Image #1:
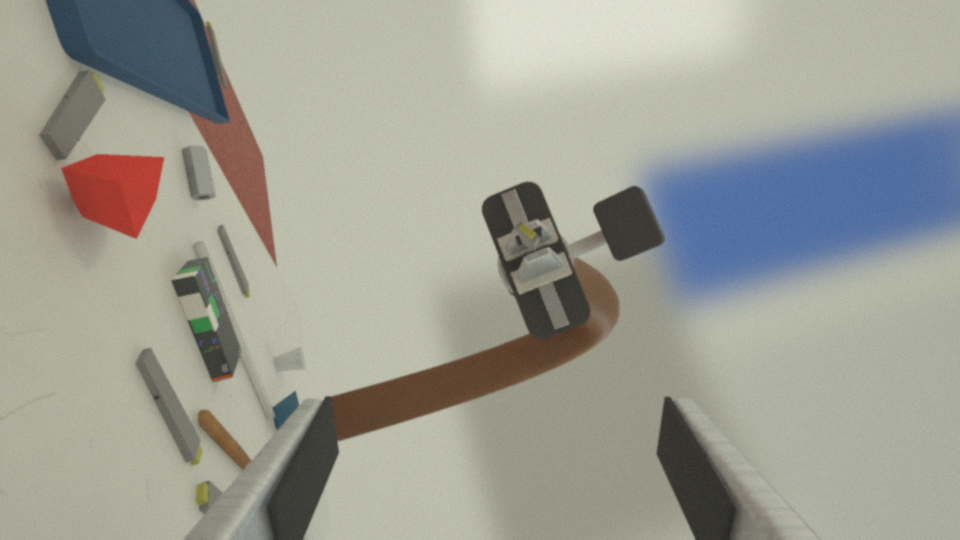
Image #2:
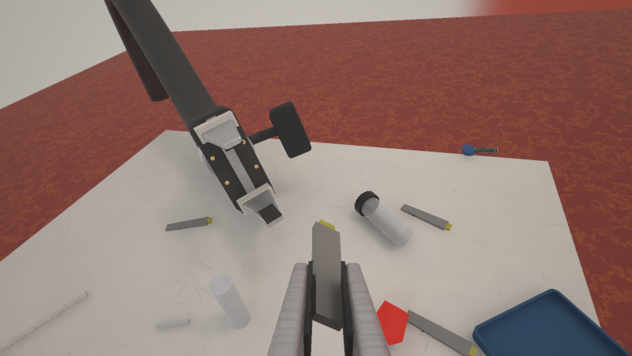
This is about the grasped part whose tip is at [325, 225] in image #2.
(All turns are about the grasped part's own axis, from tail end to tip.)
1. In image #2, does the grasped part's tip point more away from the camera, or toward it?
Away

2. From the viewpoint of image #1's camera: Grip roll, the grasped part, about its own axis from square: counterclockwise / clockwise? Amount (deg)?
Counterclockwise, 28.7 deg
